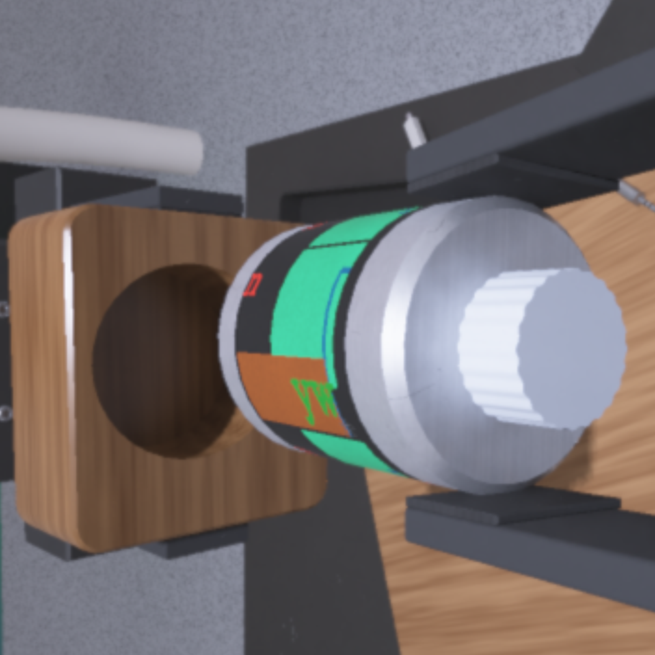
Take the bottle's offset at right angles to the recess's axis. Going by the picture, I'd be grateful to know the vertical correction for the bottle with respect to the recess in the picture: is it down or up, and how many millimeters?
Down, 6.5 mm
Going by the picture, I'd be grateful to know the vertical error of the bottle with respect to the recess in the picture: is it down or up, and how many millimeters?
Up, 6.5 mm
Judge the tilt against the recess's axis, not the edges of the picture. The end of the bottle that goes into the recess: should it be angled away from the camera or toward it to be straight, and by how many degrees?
Toward the camera, 6°
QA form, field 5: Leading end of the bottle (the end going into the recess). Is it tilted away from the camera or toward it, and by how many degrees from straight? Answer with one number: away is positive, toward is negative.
6°
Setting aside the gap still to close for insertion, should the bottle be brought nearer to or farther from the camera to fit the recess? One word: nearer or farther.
farther
